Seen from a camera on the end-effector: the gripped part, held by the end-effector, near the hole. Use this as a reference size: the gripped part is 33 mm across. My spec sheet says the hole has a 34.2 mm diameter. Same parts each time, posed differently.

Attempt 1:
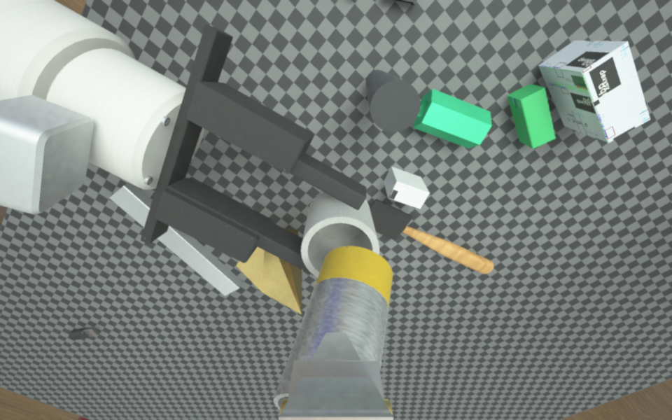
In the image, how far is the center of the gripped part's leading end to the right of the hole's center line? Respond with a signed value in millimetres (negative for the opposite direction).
+8.0

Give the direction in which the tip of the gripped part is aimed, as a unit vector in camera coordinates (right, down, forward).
[0.24, -0.63, 0.74]

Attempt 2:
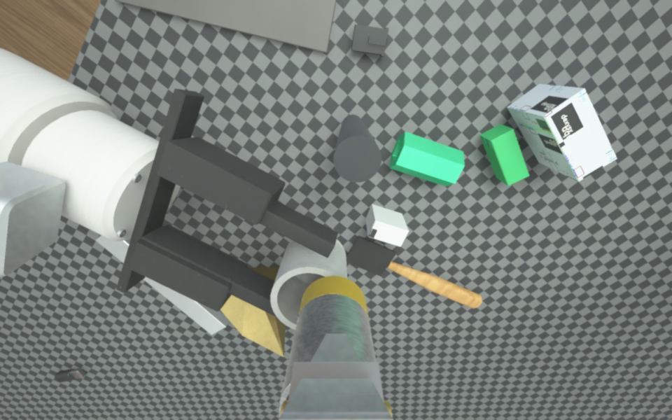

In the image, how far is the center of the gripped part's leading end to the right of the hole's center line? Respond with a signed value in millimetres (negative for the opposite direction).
+12.5

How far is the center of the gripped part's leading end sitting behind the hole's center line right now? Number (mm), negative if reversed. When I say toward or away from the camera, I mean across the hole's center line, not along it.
-1.5

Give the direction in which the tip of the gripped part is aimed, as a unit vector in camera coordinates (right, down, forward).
[0.00, -0.24, 0.97]

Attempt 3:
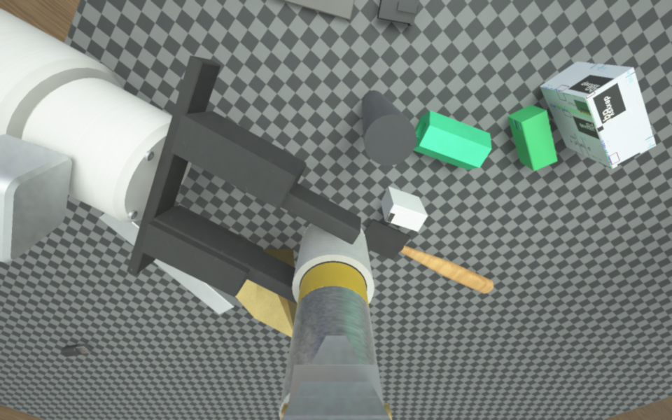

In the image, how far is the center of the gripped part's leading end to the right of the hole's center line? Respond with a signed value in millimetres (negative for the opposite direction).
0.0

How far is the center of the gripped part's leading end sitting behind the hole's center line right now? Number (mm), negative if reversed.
0.0

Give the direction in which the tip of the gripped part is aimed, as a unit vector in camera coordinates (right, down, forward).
[0.00, -0.41, 0.91]

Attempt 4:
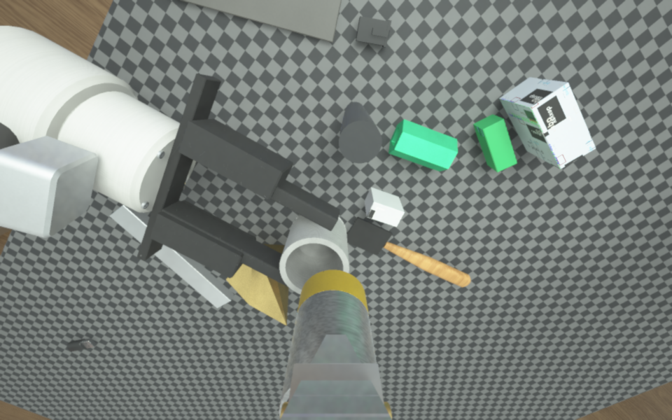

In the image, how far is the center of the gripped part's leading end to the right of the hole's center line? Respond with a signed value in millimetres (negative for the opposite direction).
+11.2

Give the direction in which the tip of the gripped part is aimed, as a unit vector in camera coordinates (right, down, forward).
[0.00, -0.32, 0.95]

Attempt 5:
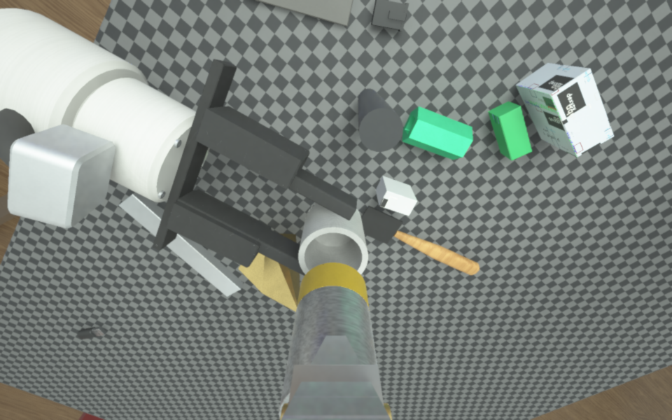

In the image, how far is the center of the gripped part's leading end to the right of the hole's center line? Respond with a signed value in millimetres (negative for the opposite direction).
0.0

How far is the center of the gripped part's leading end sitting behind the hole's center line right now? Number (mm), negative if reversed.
0.0

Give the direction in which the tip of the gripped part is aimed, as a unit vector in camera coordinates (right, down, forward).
[0.00, -0.41, 0.91]

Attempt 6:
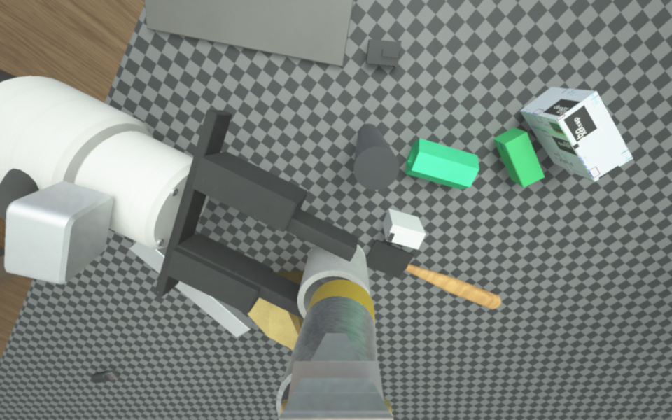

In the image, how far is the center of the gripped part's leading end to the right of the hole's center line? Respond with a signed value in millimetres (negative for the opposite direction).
+4.3

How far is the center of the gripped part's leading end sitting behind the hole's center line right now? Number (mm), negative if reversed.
-5.0

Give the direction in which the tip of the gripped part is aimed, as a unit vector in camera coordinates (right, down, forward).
[0.09, -0.19, 0.98]

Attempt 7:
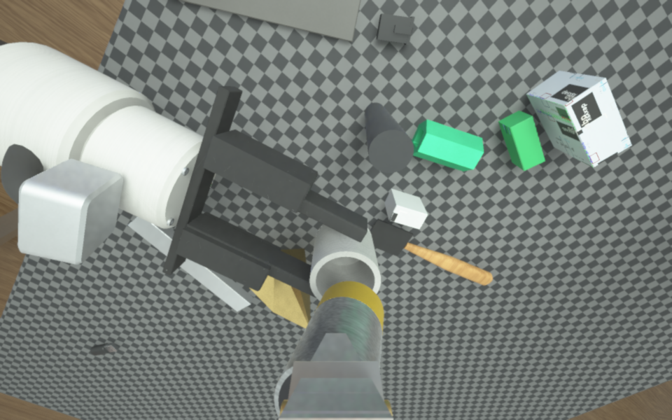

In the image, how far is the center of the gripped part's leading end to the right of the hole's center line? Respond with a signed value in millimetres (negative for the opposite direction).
+2.4

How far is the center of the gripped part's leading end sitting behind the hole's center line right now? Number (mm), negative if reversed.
+1.8

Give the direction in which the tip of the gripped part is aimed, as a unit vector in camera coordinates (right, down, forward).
[0.20, -0.17, 0.97]

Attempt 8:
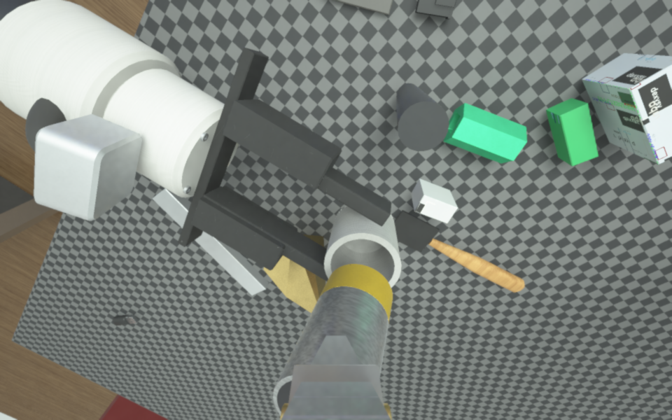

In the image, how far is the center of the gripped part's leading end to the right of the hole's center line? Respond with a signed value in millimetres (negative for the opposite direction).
-0.9

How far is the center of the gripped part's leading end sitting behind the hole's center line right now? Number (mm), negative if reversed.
+4.8

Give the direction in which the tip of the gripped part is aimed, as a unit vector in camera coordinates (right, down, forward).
[0.27, -0.39, 0.88]
